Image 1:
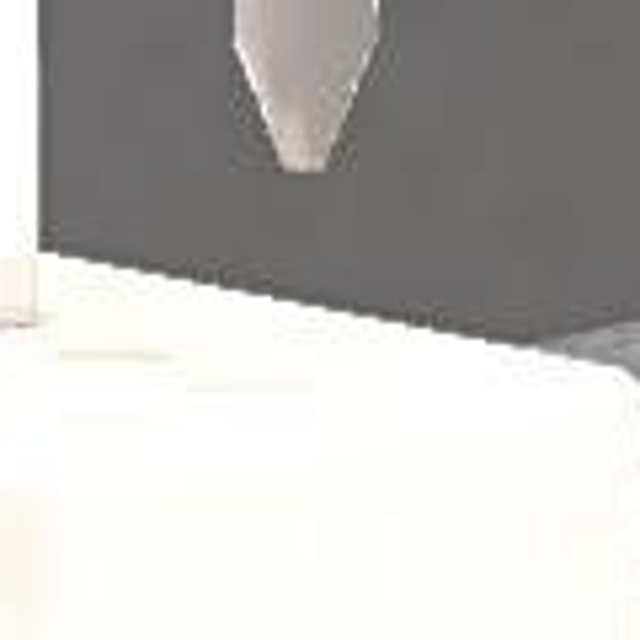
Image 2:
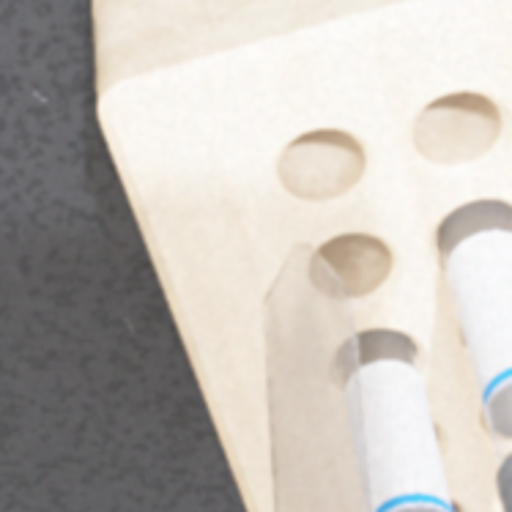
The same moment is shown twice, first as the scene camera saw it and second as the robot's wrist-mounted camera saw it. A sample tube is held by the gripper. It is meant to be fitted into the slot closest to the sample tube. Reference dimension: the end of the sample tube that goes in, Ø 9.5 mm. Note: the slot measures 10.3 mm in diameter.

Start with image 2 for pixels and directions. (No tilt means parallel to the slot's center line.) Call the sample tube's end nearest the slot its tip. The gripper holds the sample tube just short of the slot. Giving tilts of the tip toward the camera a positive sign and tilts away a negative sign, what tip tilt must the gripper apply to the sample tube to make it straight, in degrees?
-5°
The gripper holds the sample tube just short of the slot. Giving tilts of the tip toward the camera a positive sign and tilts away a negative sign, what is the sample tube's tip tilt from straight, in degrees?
+5°
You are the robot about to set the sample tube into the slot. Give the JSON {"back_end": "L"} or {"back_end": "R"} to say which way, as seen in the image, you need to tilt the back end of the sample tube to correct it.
{"back_end": "R"}
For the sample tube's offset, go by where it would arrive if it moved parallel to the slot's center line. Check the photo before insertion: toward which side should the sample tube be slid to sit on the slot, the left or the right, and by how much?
The right, 3.8 mm
